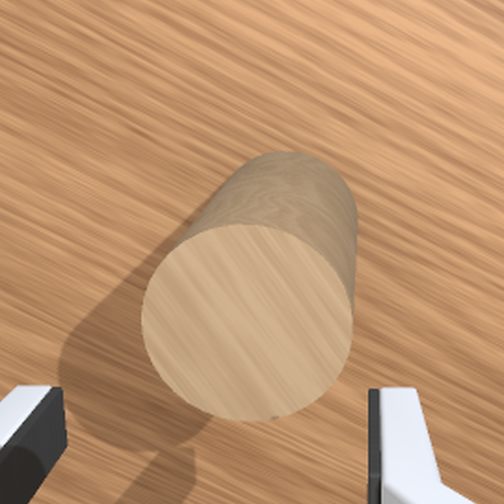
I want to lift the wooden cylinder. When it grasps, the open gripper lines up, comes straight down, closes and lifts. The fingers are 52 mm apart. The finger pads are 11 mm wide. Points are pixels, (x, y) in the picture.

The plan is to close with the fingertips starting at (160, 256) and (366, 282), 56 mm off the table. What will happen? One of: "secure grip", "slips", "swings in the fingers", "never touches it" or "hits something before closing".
secure grip
